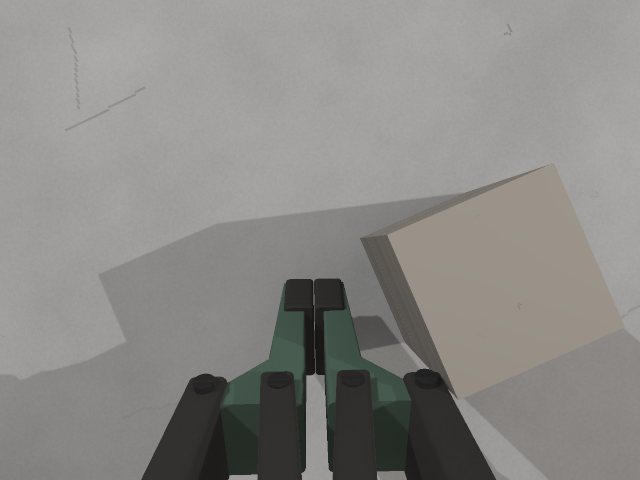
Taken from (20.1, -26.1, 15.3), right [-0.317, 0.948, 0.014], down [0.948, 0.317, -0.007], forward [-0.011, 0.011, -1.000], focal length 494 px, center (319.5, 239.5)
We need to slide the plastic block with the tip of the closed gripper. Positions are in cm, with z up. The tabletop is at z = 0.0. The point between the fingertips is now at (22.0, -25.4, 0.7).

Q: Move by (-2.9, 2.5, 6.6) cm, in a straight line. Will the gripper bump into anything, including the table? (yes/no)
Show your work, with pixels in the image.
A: Path of the gripper's tip: (314, 312) to (516, 246)
Height above the table: 0.7 cm to 7.4 cm
After 0.1 cm, a finger hits the plastic block at (444, 375).
Answer: yes

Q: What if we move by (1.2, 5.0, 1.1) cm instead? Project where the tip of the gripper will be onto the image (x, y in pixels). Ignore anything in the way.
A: (473, 416)
